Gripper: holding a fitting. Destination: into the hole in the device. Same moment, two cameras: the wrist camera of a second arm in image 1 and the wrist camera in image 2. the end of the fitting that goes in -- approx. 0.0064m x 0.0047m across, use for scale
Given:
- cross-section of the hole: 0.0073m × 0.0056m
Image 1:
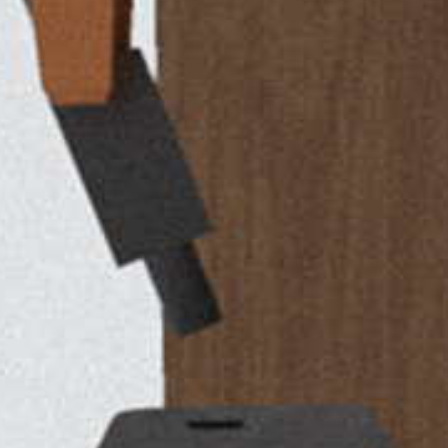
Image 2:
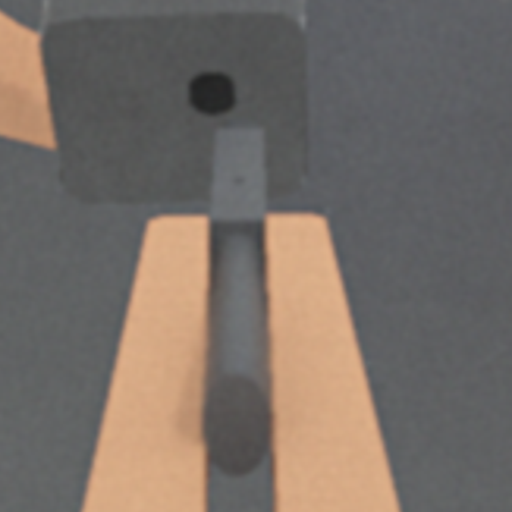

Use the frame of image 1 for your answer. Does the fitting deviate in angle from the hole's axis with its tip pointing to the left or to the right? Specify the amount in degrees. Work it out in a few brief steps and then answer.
Tip at [199, 328]
20 mm back along its center line: [135, 172]
If it were straight, that would be at [196, 160]
The difference has a component of 60.9 px to the left
At about 8.48 px/mm, that's 60.9 / 8.48 = 7.2 mm
Its back end leans asin(7.2 / 20) = 21° that way, so its tip points to the right
=> Right, 21°

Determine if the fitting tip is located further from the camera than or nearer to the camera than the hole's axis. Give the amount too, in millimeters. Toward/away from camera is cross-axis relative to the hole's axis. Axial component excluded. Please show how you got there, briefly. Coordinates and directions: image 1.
Image 1: tip at [199, 328], hole at [217, 424]
Image 2: tip at [240, 143], hole at [212, 94]
Let g be the gap along the axis, d the offset away from image 1's camera, and s the offset to the right in image 1
s ≈ -2.0 mm
In image 1 it looks 11.5 mm out along the axis: 0.98 g + 0.2 d = 11.5
In image 2 it looks 3.4 mm across the axis (right is positive): 1.0 d + 0.07 s = 3.4
Solving: g = 11.0 mm, d = 3.5 mm
=> Further, 3.5 mm

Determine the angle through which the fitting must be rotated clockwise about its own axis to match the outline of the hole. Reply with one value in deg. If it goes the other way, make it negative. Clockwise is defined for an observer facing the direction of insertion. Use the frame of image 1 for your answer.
-2

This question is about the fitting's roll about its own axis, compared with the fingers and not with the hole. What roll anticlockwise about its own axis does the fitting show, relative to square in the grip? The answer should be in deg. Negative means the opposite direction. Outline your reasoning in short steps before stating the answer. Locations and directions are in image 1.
Across its tip, its midline runs from [174, 338] to [223, 319]
Square in the fingers, that would run from [174, 338] to [223, 319]
So it's rolled about 0°
=> 0
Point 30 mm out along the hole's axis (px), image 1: [213, 168]
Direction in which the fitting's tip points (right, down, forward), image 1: [0.37, 0.92, 0.13]
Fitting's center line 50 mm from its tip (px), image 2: [237, 378]
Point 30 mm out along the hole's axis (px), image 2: [210, 280]
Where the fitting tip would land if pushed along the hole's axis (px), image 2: [239, 81]
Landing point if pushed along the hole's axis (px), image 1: [200, 418]

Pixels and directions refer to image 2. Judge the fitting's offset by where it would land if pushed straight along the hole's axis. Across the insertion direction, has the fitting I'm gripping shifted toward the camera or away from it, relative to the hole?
It has shifted toward the camera.

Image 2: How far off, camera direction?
2.2 mm too close to the camera.
